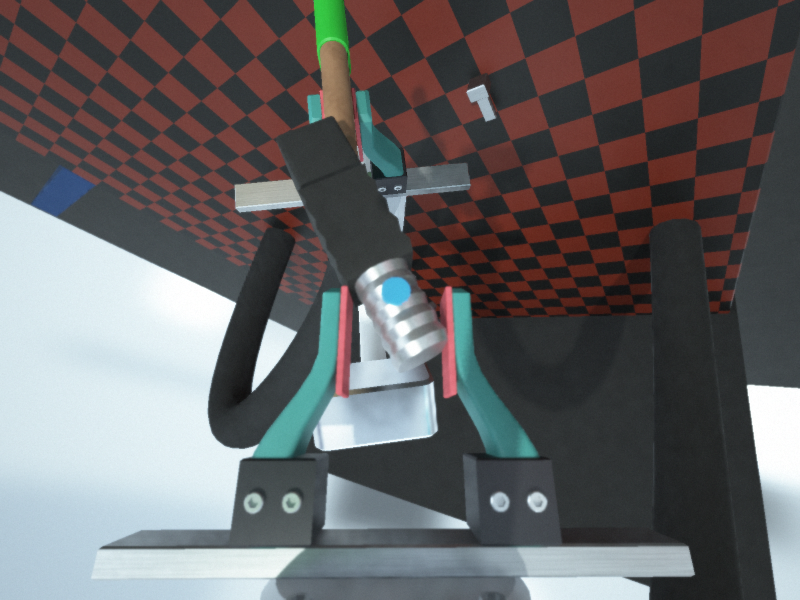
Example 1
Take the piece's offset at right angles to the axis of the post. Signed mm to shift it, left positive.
-9.8 mm

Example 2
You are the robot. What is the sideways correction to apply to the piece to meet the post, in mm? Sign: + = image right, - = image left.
+9.8 mm

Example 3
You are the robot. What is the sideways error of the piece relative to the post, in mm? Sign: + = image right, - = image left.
-9.8 mm

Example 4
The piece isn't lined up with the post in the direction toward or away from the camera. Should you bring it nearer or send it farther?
Farther

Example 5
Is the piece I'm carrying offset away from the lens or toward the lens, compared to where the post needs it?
It's offset toward the lens.

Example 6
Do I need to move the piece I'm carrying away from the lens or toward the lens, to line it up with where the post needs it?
I need to move it away from the lens.

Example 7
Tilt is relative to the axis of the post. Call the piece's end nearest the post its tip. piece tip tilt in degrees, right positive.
-20

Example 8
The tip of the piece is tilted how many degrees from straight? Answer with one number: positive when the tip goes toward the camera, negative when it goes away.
-4°
